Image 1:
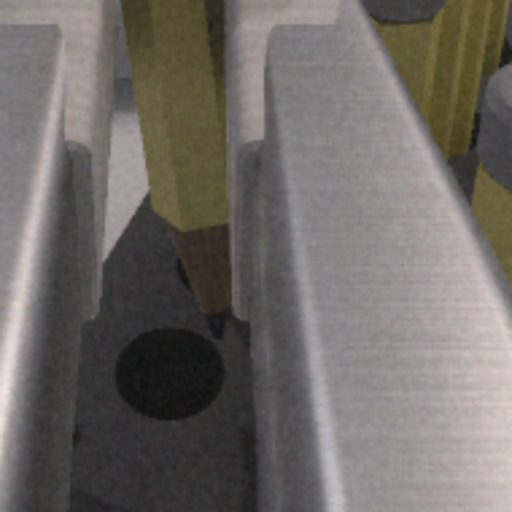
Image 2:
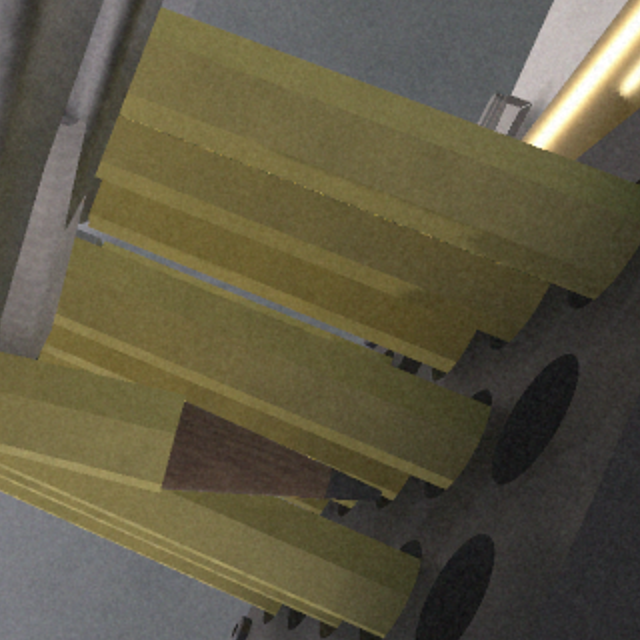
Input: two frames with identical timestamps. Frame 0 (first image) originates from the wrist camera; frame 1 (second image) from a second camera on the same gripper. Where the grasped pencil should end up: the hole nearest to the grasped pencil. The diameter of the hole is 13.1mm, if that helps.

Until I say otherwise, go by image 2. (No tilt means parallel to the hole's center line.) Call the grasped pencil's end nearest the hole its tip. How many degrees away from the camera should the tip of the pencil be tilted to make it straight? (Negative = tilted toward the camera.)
3°

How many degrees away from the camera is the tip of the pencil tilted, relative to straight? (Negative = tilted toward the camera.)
-3°

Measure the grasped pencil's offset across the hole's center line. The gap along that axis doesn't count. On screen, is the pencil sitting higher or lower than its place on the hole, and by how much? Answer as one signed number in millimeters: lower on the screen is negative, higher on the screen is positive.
+6.0 mm

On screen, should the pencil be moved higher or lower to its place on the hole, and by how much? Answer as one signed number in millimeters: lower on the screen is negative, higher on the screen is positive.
-6.0 mm

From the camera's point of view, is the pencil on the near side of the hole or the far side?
The far side.

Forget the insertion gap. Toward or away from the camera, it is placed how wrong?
Too far away from the camera

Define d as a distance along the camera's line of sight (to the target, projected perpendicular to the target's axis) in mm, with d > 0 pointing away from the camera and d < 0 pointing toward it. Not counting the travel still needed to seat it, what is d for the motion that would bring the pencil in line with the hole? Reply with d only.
-1.1

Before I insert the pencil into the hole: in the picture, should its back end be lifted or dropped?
Lifted
